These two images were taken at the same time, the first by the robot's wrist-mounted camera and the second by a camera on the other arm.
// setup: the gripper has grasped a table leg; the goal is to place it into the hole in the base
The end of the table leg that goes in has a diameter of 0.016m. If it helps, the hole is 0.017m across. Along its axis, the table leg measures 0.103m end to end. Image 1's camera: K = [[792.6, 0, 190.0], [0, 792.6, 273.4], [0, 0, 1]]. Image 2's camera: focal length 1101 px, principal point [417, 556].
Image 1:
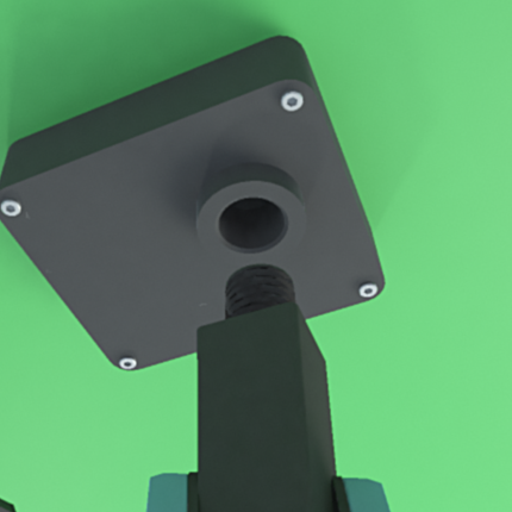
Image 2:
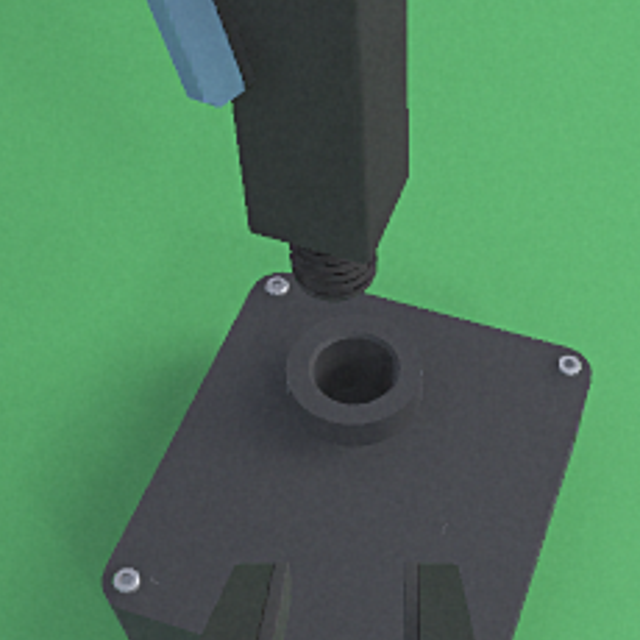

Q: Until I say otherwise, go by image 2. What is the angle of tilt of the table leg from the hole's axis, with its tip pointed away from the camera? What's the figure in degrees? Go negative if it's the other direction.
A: +3

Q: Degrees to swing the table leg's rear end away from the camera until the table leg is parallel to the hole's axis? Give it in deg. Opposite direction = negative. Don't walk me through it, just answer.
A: +3

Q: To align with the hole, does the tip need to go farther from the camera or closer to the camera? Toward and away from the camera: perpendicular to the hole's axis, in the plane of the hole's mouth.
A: closer

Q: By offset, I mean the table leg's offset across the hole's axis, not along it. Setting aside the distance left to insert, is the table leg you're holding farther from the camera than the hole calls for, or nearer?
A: Farther

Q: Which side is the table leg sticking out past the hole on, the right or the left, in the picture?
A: left

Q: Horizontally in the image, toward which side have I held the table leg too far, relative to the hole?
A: The left.

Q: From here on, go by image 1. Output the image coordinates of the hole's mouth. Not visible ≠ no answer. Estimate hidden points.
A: [251, 225]

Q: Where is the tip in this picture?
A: [259, 286]

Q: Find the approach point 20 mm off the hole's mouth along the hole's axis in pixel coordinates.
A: [256, 279]

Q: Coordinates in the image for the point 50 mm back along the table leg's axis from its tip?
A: [269, 483]

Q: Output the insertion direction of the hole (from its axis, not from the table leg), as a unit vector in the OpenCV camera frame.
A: [-0.01, -0.68, 0.74]

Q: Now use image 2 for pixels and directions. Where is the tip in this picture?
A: [334, 269]

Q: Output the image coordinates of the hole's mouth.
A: [354, 367]

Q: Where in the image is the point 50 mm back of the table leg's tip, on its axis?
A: [318, 39]

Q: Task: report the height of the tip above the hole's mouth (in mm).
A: 26.2 mm

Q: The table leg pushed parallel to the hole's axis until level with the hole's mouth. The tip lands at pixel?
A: [341, 358]

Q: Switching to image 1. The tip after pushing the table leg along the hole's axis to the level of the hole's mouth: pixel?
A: [252, 214]

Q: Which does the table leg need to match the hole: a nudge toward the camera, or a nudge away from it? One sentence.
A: It needs a nudge away from the camera.
